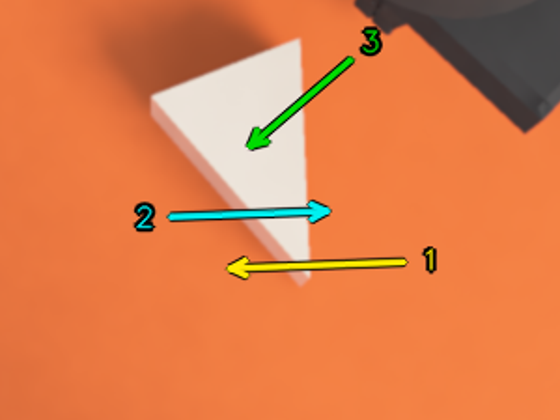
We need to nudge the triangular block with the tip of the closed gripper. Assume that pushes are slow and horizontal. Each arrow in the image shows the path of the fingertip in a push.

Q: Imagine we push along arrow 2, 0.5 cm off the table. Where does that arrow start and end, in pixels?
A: From (171, 216) to (326, 211)

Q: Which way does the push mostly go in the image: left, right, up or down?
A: right

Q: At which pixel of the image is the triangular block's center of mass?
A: (250, 145)

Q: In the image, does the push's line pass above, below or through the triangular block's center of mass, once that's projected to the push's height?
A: Below it

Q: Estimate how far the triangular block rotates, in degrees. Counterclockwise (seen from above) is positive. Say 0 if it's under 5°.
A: 39
